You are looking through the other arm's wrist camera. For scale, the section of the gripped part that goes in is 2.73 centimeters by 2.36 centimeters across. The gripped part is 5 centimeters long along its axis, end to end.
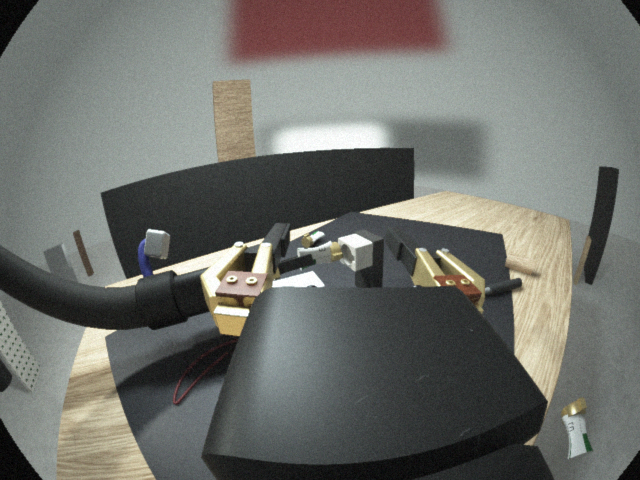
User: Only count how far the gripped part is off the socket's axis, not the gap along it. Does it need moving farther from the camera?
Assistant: No.

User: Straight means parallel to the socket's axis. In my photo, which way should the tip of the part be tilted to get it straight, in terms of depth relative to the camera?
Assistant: Away from the camera

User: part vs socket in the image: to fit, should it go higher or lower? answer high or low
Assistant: low

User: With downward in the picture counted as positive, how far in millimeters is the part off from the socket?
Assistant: -7 mm

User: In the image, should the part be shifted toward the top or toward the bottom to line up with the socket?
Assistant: Toward the bottom
